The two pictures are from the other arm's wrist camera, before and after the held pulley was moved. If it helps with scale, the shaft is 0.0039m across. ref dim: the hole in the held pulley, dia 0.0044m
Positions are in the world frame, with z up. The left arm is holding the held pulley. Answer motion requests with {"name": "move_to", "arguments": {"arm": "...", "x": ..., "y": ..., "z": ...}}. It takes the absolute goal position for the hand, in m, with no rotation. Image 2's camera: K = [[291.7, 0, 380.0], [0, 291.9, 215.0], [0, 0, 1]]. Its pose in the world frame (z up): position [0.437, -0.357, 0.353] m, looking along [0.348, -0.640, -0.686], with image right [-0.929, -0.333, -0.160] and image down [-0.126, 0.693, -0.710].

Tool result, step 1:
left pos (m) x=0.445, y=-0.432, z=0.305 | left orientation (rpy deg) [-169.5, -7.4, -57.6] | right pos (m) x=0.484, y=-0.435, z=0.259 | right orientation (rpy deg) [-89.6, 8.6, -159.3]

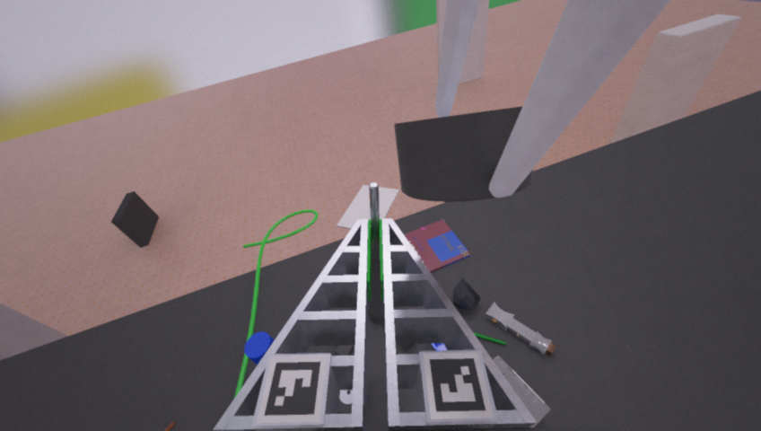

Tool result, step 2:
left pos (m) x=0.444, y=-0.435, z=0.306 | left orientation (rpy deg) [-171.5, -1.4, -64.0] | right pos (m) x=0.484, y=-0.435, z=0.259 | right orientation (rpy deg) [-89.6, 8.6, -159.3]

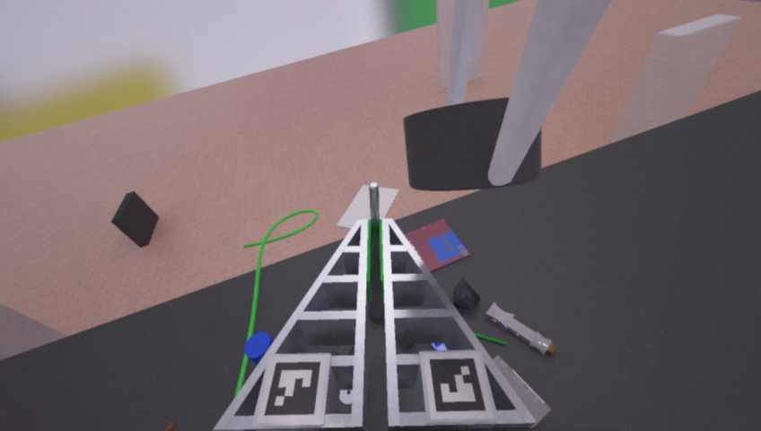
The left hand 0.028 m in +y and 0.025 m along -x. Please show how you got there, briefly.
Now at x=0.444, y=-0.435, z=0.306
Move by x=-0.025, y=0.028, z=0.000
x: 0.444 - 0.025 = 0.419
y: -0.435 + 0.028 = -0.407
z: 0.306 + 0.000 = 0.306
Answer: {"name": "move_to", "arguments": {"arm": "left", "x": 0.419, "y": -0.407, "z": 0.306}}
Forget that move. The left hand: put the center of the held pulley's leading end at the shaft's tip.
{"name": "move_to", "arguments": {"arm": "left", "x": 0.480, "y": -0.438, "z": 0.298}}
